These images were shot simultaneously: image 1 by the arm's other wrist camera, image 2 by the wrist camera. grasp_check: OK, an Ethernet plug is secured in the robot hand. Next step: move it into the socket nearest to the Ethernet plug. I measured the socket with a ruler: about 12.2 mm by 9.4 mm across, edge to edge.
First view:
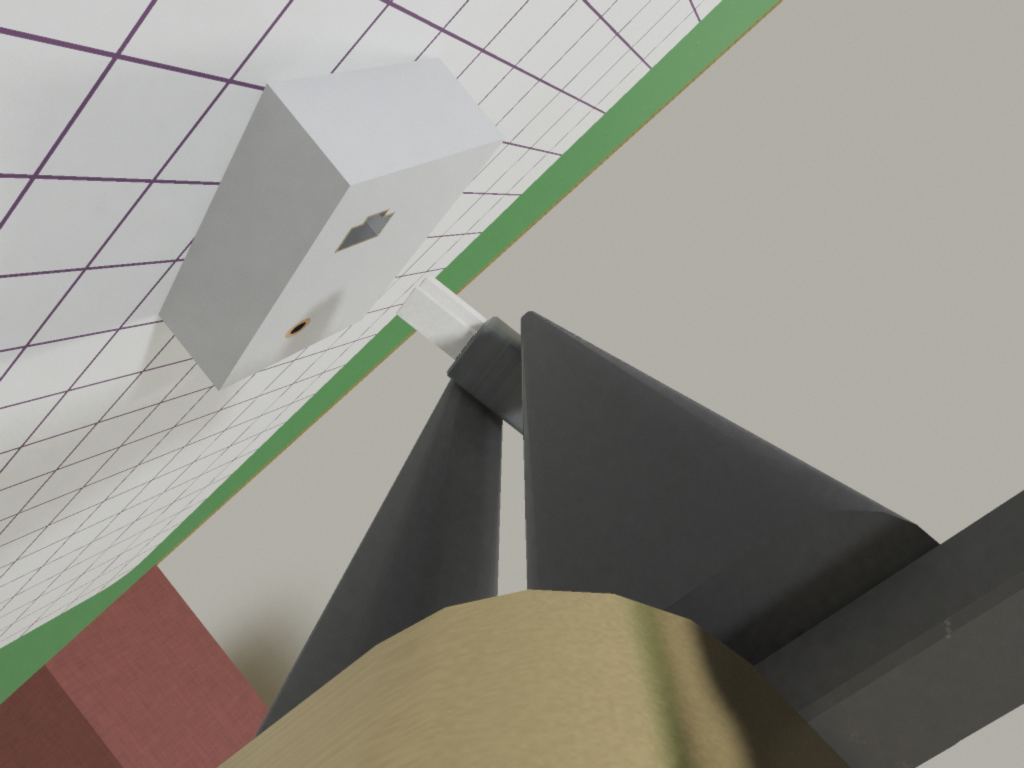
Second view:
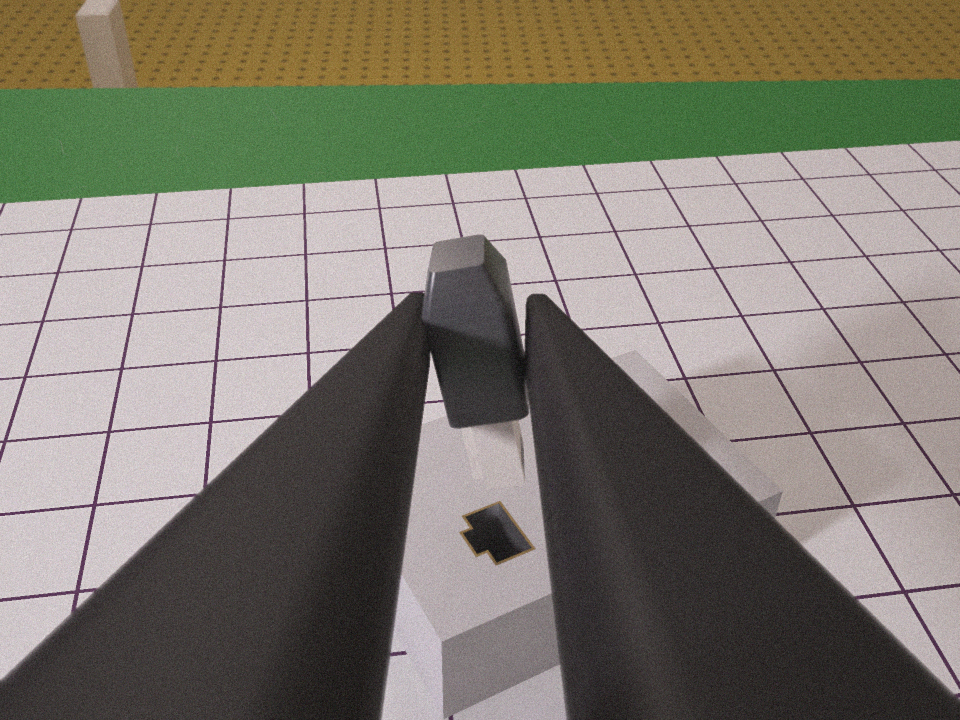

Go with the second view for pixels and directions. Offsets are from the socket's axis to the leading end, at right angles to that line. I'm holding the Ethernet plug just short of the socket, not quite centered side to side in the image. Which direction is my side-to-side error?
Rightward.
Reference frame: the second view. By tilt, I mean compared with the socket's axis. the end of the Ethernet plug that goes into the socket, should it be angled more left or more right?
left
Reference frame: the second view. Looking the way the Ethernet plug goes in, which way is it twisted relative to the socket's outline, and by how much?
Clockwise, 28°
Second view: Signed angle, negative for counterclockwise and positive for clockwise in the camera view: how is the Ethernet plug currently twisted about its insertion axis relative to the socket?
28°
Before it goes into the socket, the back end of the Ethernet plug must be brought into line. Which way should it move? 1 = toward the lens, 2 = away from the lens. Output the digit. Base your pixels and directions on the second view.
1
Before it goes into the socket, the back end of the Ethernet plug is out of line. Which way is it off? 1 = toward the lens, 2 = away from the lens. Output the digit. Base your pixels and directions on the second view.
2
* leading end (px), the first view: [412, 297]
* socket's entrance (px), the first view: [365, 232]
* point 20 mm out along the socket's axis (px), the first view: [426, 308]
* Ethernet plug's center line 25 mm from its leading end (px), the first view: [509, 373]
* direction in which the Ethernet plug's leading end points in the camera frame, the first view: [-0.78, -0.62, -0.03]
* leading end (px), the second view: [505, 467]
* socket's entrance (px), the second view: [498, 532]
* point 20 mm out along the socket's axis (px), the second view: [500, 453]
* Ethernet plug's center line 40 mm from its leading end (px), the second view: [459, 262]
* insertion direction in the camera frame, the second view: [-0.01, 0.78, 0.63]
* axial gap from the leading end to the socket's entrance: 16 mm
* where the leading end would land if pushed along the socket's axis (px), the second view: [503, 530]
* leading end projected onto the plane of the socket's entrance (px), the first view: [362, 235]
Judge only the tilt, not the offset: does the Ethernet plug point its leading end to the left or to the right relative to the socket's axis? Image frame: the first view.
left
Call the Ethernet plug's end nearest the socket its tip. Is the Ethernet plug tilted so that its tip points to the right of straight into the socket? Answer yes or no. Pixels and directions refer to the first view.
no
